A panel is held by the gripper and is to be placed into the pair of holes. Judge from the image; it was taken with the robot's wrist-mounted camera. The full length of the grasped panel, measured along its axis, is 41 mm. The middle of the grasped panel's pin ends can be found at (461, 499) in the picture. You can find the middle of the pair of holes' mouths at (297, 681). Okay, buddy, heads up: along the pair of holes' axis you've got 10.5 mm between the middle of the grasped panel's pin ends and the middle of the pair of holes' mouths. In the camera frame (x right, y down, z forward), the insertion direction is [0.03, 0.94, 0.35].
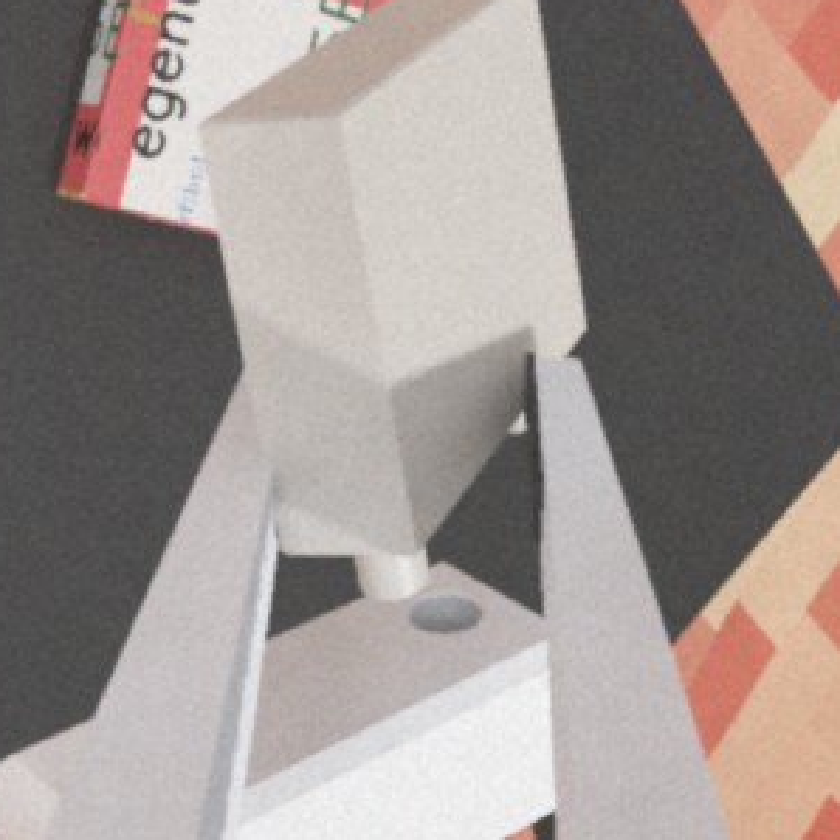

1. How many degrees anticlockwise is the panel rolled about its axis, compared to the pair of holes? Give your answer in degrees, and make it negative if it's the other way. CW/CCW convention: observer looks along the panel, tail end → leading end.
31

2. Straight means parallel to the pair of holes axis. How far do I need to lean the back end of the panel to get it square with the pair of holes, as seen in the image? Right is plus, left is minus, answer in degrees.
7°

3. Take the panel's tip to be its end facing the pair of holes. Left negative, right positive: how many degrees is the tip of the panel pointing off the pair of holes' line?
7°
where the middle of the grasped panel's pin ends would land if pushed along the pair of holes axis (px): (464, 604)

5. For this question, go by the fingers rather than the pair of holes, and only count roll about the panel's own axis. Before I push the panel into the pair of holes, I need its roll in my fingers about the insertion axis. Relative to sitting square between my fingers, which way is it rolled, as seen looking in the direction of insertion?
Clockwise

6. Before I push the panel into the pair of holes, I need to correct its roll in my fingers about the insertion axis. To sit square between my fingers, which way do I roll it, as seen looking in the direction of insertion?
Counterclockwise

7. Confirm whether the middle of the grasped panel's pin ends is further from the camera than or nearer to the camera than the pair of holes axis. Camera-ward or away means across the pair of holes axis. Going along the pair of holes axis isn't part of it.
further

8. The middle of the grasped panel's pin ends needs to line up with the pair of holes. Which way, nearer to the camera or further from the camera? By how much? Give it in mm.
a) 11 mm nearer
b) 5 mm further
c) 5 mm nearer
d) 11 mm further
a

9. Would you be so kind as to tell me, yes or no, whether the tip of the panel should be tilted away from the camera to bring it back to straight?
Yes
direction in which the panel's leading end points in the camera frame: [0.16, 0.95, 0.28]
